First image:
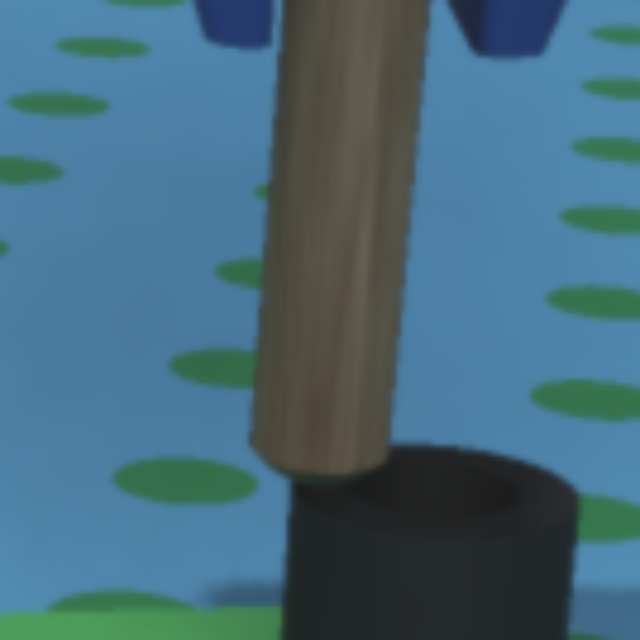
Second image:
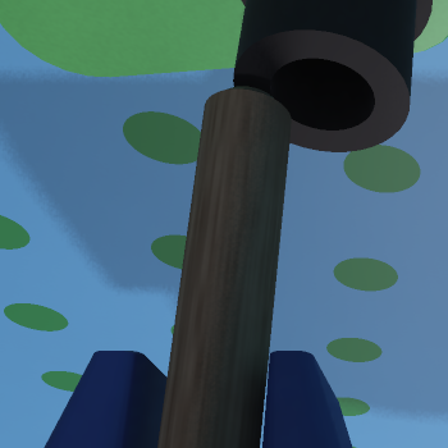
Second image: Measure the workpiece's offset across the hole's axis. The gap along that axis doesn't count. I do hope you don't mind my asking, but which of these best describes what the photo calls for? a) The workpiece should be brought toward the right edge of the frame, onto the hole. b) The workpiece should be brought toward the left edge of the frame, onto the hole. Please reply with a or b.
a
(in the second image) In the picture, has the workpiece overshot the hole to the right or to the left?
It has overshot to the left.
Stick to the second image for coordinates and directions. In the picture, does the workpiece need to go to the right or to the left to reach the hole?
It needs to go to the right.
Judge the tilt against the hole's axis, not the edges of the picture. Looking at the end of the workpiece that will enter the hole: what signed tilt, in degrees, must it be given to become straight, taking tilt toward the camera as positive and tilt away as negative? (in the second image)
-4°
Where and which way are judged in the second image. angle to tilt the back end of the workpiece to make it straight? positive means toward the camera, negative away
+4°
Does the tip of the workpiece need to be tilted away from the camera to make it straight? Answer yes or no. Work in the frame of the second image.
yes
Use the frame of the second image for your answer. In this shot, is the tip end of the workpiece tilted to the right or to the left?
It's tilted to the left.
